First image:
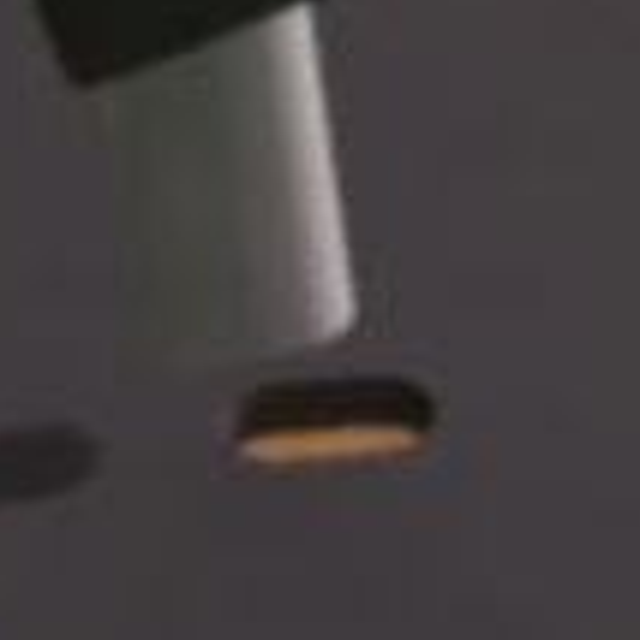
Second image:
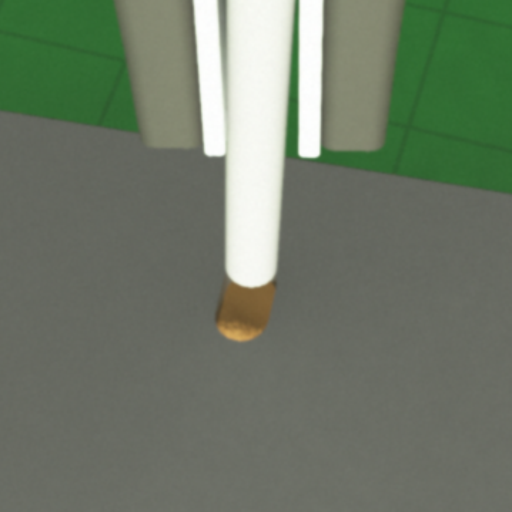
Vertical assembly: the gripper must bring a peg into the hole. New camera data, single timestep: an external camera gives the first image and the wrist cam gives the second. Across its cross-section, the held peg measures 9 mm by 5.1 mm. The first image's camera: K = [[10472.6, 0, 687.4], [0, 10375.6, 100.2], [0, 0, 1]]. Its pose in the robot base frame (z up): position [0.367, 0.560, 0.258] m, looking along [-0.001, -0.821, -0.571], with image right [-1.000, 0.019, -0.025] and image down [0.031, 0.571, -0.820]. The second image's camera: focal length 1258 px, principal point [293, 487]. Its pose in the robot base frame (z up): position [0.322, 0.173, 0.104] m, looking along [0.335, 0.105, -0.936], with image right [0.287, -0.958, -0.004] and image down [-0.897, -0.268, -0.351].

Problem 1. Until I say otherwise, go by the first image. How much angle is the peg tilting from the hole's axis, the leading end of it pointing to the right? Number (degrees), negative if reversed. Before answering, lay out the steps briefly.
Leading end at [248, 327]
10 mm back along its center line: [219, 134]
If it were straight, that would be at [237, 138]
The difference has a component of 18.3 px to the left
At about 23.64 px/mm, that's 18.3 / 23.64 = 0.8 mm
Its back end leans asin(0.8 / 10) = 5° that way, so its leading end points to the right
=> 5
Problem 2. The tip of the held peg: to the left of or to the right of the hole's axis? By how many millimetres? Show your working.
Leading end at [248, 327], hole at [327, 416]
Gap along the axis ≈ 5.0 mm
Pushed straight in, it lands at [254, 420]
Its miss has a component of 72.5 px to the left
Scale that way ≈ 23.2 px/mm
Offset = 72.5 / 23.2 = 3.1 mm
=> 3.1 mm left
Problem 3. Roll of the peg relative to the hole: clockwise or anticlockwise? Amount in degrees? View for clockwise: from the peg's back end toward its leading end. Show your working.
Across its leading end, its midline runs from [148, 352] to [348, 302]
Matched to the hole, that would run from [145, 342] to [351, 311]
So it's rolled about 10° anticlockwise
=> 10 degrees anticlockwise
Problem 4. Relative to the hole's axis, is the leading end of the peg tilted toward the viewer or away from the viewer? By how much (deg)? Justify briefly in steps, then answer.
Leading end at [248, 327]
10 mm back along its center line: [219, 134]
If it were straight, that would be at [237, 138]
The difference has a component of 5.1 px away from the viewer
At about 13.4 px/mm, that's 5.1 / 13.4 = 0.4 mm
Its back end leans asin(0.4 / 10) = 2° that way, so its leading end points toward the viewer
=> 2 degrees toward
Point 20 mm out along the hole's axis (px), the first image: [305, 38]
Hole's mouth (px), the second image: [245, 299]
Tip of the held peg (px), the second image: [251, 248]
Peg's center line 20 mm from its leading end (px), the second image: [256, 112]
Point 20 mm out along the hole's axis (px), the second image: [236, 188]
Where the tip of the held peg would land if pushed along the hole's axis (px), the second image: [253, 274]
